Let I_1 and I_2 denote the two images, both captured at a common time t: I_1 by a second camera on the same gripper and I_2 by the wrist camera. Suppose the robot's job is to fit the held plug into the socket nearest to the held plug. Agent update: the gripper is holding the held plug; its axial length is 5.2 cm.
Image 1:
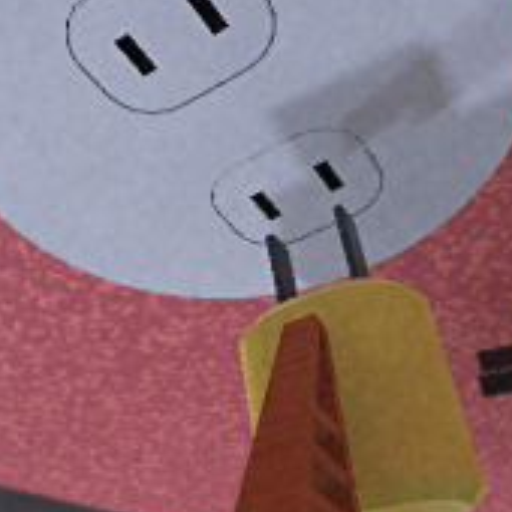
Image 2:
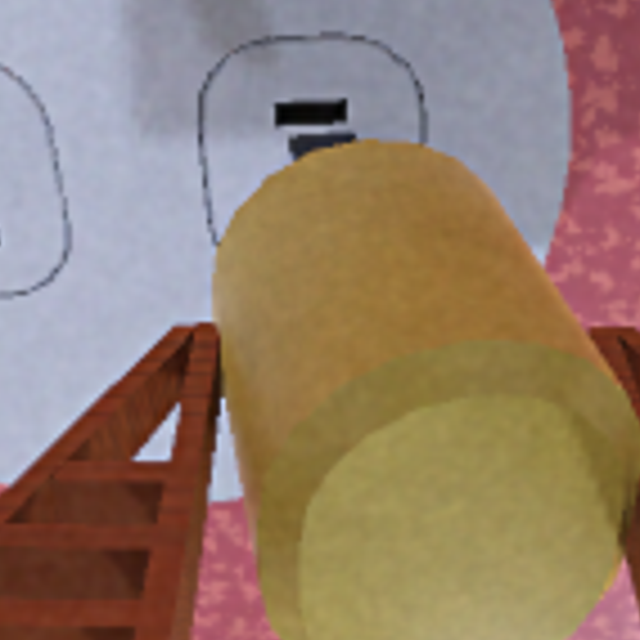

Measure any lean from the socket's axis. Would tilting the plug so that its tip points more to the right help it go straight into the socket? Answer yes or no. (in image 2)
yes
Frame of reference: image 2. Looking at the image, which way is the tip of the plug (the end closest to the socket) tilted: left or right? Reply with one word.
left
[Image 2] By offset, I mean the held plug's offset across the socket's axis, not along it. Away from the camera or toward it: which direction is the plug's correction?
Away from the camera.
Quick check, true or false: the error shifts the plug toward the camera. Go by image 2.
True
